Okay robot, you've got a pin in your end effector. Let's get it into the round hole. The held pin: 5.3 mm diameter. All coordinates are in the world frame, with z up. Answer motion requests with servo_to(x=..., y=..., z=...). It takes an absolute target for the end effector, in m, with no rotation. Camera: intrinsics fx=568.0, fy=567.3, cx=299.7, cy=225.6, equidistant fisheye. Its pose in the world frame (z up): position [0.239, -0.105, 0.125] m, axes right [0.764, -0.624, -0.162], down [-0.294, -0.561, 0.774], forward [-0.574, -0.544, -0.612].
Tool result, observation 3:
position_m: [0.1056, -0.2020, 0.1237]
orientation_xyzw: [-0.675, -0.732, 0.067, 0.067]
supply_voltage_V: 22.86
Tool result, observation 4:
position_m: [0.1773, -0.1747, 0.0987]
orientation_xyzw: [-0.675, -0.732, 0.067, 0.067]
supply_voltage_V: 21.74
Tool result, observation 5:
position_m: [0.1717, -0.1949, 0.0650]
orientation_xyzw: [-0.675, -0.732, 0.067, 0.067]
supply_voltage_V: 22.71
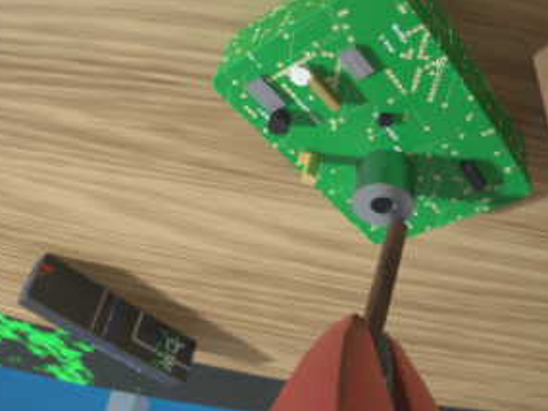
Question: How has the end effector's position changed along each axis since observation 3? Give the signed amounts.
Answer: [0.0661, 0.0071, -0.0587]

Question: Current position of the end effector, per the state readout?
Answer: [0.1717, -0.1949, 0.0650]

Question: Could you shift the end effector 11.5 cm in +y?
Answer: servo_to(x=0.1717, y=-0.0799, z=0.0650)
